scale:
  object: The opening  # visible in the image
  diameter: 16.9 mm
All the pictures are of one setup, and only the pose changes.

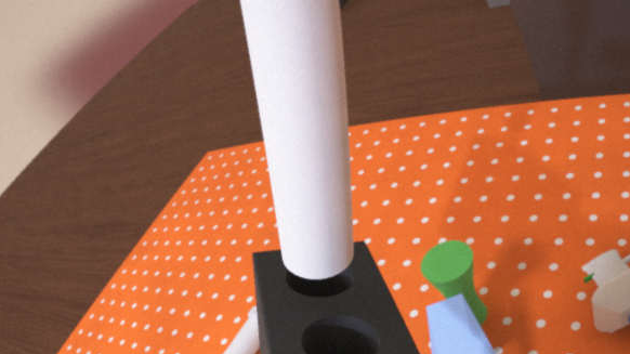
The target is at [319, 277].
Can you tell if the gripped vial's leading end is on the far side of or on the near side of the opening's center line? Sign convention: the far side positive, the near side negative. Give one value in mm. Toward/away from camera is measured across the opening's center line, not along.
-6
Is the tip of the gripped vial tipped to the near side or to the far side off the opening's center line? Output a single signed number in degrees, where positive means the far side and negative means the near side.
11
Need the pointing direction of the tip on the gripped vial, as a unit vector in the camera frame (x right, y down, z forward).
[0.16, 0.70, 0.69]

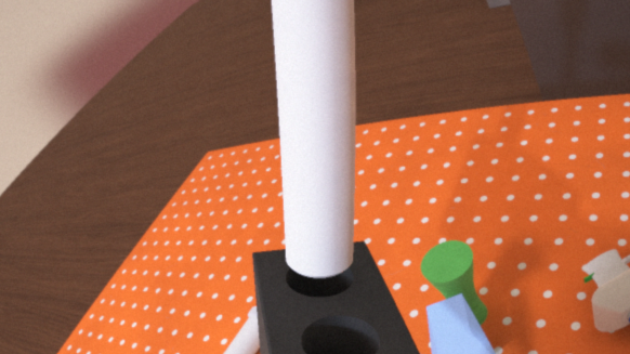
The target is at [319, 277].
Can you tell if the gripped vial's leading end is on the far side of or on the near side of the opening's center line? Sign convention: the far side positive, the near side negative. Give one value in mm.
0
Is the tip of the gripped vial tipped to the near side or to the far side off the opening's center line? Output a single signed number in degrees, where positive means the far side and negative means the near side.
0
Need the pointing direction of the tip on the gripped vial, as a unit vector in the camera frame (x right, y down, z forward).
[0.08, 0.83, 0.55]

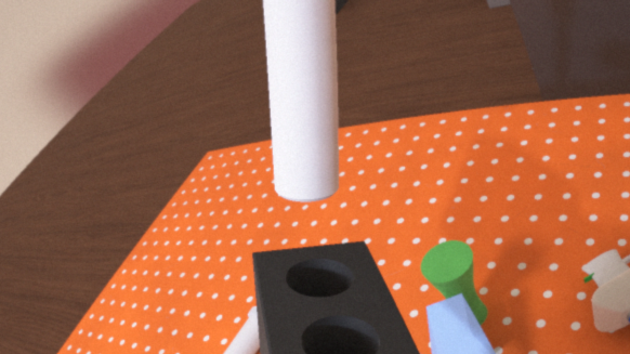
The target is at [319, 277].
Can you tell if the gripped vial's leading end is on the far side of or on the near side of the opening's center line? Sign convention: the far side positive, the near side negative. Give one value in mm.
14
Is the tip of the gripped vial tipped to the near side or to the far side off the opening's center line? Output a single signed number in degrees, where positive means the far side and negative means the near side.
-3
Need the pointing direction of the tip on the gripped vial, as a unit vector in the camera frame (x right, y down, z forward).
[0.08, 0.86, 0.50]

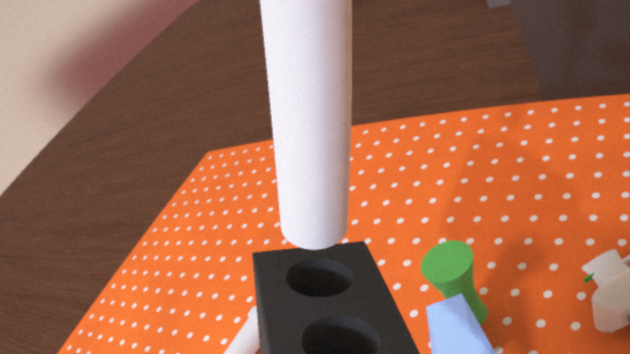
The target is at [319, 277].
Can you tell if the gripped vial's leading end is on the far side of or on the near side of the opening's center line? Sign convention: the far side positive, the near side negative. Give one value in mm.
5
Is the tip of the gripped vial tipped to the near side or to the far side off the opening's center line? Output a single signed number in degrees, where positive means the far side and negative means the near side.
16
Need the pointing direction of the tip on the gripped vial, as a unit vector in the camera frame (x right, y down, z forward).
[0.11, 0.64, 0.76]

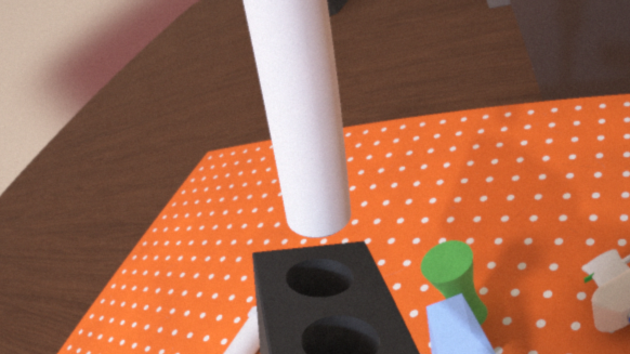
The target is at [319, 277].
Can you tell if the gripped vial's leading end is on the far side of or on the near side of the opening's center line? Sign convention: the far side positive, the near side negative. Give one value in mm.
10
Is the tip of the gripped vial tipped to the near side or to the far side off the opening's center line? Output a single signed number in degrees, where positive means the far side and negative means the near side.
11
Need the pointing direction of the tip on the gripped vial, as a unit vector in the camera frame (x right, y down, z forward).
[0.20, 0.71, 0.68]

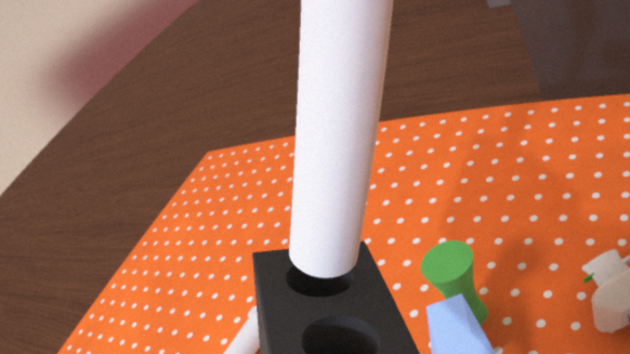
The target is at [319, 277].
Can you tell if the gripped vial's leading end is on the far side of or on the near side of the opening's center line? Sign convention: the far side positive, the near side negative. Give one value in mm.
-1
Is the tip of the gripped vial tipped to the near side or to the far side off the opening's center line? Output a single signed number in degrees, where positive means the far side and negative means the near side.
9
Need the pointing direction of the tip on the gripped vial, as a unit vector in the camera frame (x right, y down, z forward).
[0.01, 0.73, 0.68]

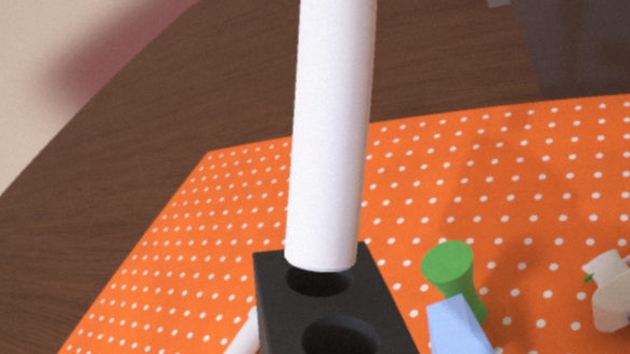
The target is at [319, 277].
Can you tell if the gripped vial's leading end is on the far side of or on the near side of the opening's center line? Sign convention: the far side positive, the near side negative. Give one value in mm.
-7
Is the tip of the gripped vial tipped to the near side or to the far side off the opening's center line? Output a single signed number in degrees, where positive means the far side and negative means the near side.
-16
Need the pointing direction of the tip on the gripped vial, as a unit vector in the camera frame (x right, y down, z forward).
[-0.05, 0.95, 0.31]

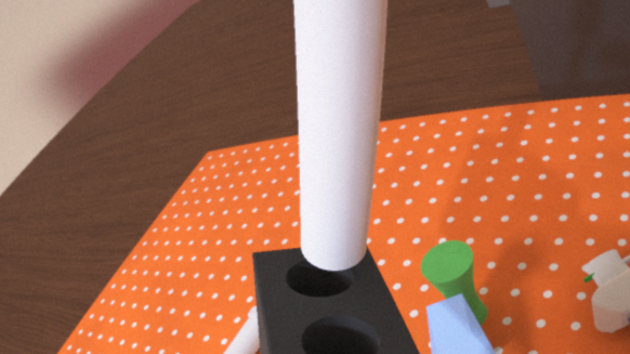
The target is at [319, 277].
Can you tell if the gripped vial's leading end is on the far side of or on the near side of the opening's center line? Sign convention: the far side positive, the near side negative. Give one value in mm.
5
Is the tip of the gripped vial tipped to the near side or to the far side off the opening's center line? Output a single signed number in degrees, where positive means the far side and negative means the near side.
16
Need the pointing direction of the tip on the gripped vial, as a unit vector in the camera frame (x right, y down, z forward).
[0.09, 0.64, 0.77]
